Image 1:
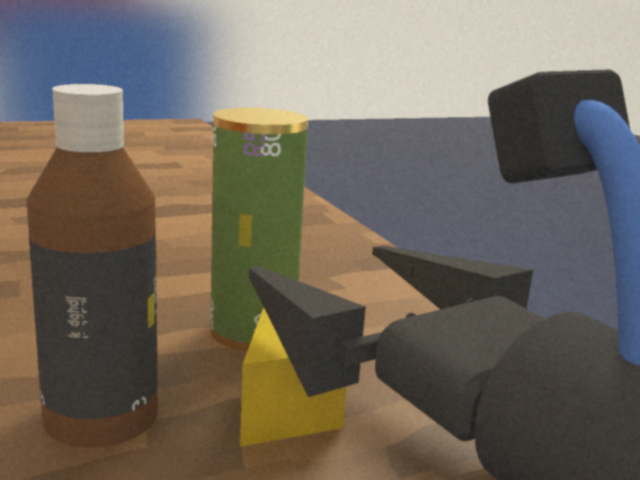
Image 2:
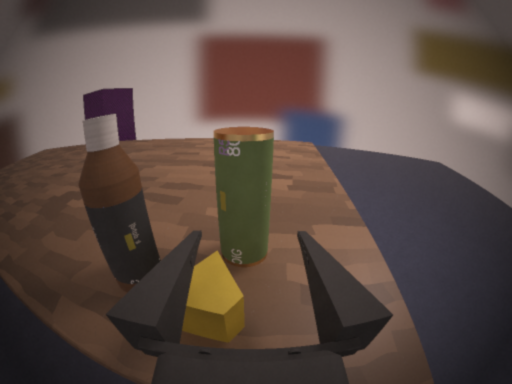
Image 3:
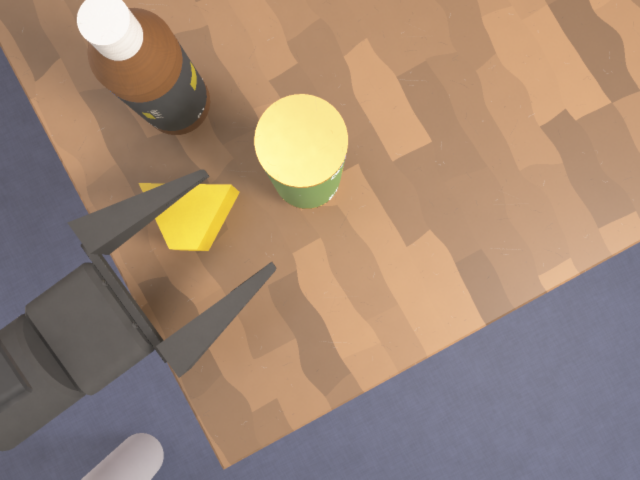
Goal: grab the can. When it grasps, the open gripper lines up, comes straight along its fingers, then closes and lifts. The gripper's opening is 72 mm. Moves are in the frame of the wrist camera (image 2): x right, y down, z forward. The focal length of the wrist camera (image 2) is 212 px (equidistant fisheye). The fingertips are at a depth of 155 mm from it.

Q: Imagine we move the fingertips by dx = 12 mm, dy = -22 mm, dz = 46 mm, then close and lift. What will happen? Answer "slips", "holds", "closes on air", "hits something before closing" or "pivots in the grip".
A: hits something before closing

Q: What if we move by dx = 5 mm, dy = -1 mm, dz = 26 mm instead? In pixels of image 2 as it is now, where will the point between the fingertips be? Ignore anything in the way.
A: (256, 227)

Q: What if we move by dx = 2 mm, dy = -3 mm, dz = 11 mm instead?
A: (252, 227)
